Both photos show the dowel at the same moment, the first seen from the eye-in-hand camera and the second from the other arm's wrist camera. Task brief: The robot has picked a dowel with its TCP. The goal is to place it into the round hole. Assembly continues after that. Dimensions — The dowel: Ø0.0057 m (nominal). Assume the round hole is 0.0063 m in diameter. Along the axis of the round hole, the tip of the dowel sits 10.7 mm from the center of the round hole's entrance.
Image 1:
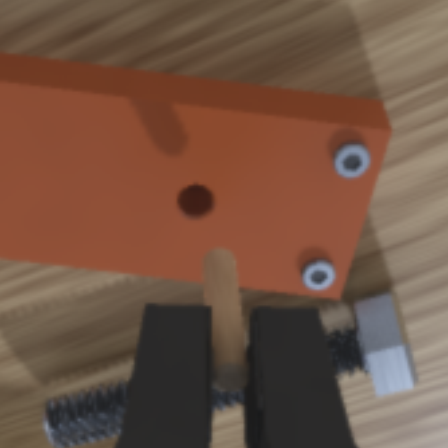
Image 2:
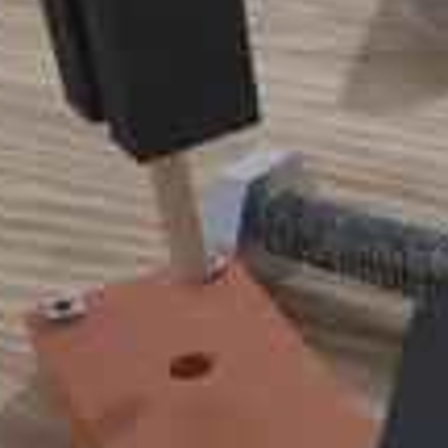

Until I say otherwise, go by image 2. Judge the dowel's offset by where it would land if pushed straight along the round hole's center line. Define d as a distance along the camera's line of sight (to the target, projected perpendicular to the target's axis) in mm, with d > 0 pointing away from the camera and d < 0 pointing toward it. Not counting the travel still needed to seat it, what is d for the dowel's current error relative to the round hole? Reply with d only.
5.4
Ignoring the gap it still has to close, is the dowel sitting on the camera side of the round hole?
No
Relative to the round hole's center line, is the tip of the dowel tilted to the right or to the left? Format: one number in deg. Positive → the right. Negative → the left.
0
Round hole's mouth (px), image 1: (195, 201)
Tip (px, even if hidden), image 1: (218, 259)
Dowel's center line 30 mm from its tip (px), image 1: (229, 371)
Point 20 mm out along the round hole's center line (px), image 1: (195, 265)
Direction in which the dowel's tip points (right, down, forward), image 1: [0.02, -0.68, 0.74]
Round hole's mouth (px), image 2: (189, 365)
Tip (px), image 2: (194, 277)
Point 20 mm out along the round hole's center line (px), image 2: (162, 241)
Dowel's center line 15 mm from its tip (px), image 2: (172, 181)
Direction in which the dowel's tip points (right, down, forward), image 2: [0.11, 0.81, 0.58]
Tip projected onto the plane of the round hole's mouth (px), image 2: (207, 342)
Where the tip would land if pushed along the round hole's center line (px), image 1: (217, 226)
